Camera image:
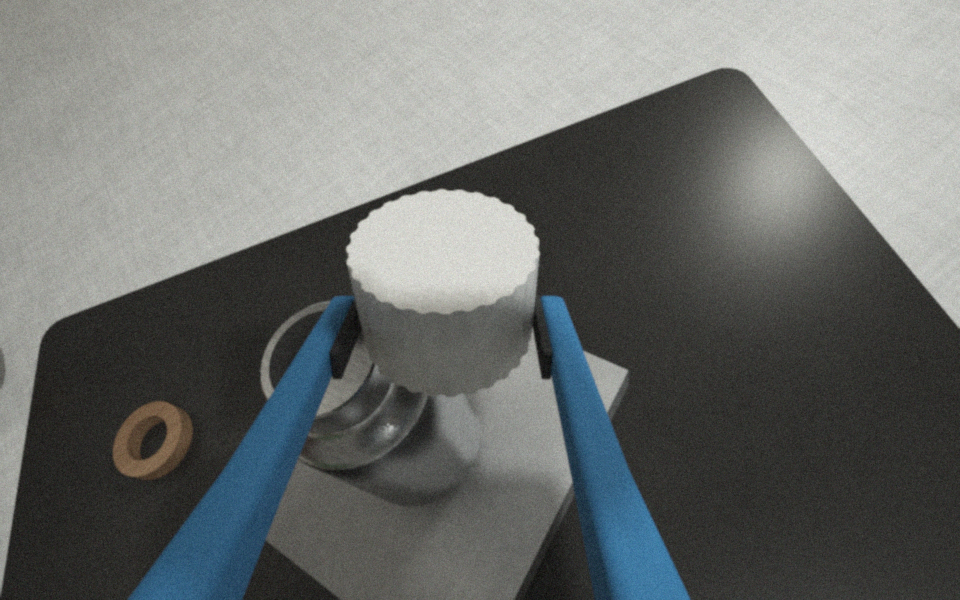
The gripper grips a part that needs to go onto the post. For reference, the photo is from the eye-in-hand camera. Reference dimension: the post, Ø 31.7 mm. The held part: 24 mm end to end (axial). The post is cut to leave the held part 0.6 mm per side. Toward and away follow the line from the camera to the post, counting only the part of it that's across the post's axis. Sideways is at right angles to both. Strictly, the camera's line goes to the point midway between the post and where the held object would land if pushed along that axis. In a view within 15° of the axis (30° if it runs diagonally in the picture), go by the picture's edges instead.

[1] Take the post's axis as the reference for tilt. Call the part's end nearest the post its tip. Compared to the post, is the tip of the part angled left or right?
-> Left.
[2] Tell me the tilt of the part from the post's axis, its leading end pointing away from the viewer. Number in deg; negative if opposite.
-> -4
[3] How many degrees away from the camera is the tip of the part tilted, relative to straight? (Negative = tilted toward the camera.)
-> -4°
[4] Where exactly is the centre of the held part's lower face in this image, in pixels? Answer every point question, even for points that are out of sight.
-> x=448, y=328
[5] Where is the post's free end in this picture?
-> x=317, y=356
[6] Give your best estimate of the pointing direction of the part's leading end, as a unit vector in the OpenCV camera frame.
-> [0.00, 0.70, 0.71]
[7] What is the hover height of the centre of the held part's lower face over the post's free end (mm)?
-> 7.7
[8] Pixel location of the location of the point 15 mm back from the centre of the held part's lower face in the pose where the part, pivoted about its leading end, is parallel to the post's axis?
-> x=428, y=296
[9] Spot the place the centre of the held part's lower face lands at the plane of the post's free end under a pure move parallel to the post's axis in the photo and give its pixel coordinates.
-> x=457, y=342
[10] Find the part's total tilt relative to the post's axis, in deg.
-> 21
